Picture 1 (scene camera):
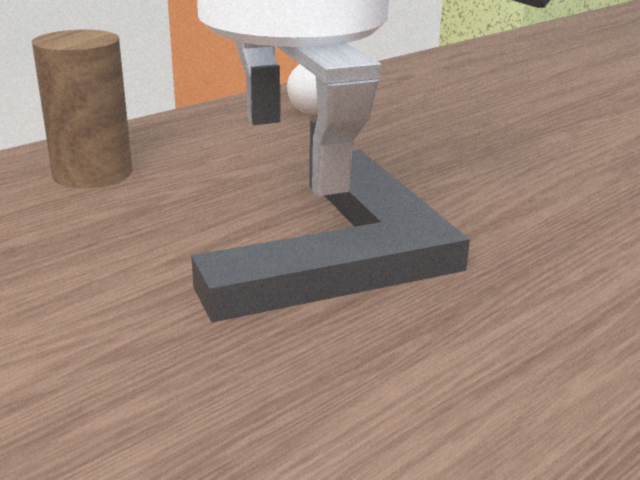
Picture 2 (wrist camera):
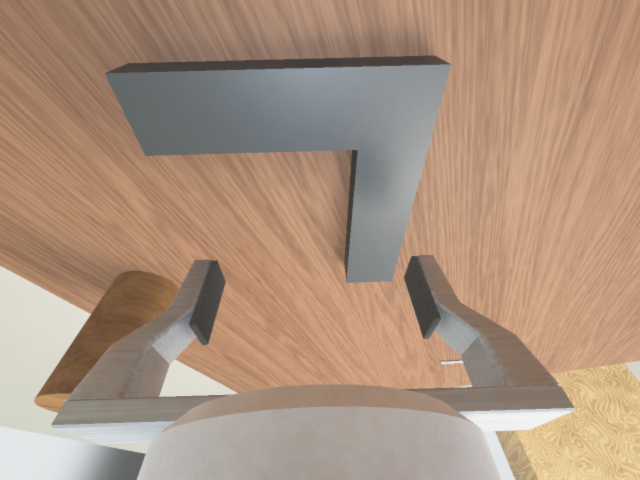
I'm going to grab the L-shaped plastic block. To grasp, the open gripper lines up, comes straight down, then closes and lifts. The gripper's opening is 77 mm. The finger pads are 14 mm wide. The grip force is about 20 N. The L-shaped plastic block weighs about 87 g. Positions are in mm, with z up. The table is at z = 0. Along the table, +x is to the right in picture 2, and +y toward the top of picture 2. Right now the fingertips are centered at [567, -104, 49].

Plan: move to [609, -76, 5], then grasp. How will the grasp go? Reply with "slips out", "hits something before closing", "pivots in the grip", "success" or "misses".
success

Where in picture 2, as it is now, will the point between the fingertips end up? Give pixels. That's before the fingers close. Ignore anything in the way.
[403, 157]

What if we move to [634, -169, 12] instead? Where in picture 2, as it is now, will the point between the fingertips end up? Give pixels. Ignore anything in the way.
[412, 288]

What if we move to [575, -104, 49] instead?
[333, 268]
